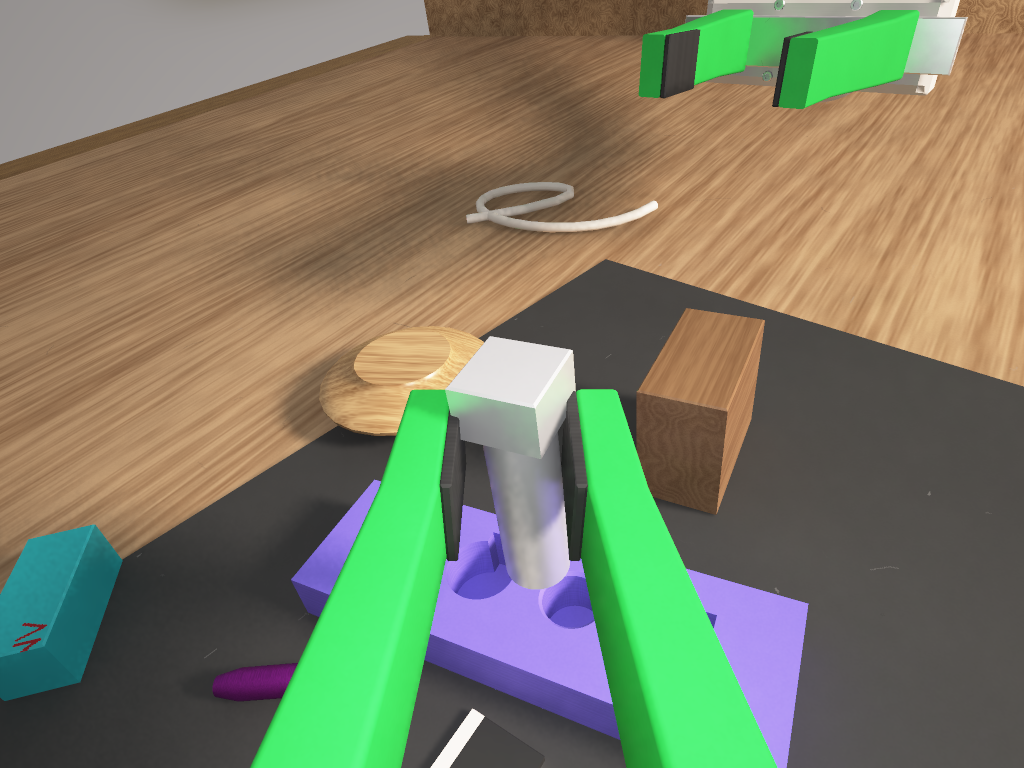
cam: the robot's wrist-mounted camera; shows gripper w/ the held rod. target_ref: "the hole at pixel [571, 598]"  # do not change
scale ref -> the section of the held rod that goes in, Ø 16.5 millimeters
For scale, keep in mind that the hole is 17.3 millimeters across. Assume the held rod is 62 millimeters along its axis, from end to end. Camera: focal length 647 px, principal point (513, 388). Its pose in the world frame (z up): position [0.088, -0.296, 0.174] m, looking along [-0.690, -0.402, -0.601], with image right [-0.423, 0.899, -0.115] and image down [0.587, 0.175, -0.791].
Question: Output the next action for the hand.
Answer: Move the held rod 8 mm right and 7 mm farther from the camera. Then guide it straight in.
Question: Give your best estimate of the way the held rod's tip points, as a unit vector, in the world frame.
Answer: [0.00, -0.01, -1.00]
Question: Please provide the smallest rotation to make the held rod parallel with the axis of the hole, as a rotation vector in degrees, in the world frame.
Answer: [0, 0, 0]
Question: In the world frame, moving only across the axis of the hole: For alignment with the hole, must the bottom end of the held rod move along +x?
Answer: No
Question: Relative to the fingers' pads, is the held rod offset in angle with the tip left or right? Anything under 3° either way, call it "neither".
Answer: Right
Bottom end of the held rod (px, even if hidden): (538, 563)
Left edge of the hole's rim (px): (541, 602)
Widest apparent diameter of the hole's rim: 60 px
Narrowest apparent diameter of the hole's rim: 52 px
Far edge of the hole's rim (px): (568, 574)
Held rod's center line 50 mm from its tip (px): (516, 415)
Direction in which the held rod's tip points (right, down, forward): [0.11, 0.79, 0.61]
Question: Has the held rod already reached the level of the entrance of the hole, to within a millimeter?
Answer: No
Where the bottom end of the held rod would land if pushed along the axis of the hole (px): (546, 623)
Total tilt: 0°
